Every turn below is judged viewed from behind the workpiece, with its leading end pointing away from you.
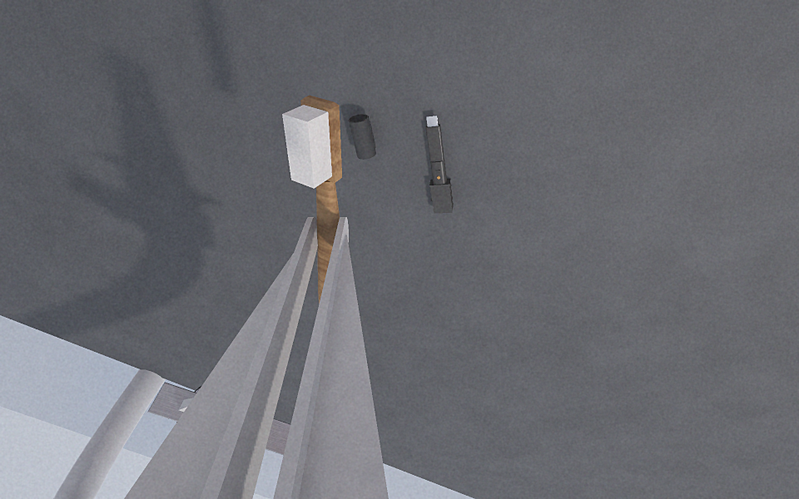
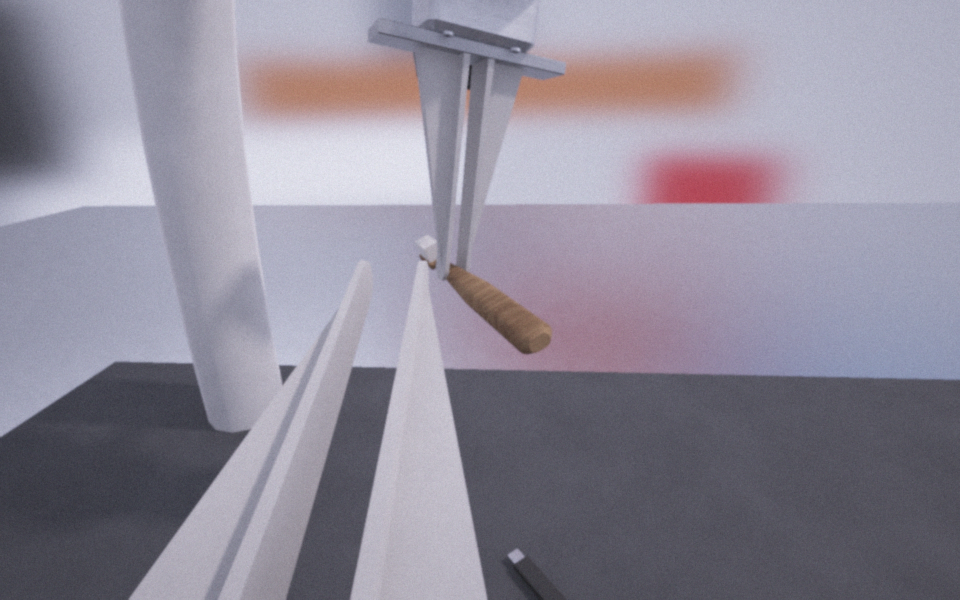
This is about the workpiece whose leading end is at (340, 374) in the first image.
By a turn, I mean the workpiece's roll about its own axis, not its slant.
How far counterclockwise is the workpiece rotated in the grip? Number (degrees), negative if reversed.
-29.6
